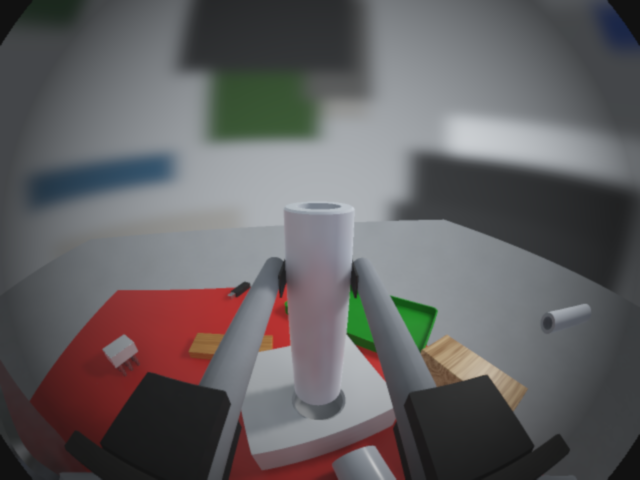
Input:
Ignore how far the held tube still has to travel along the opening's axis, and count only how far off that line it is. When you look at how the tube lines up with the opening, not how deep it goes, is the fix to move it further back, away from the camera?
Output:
No
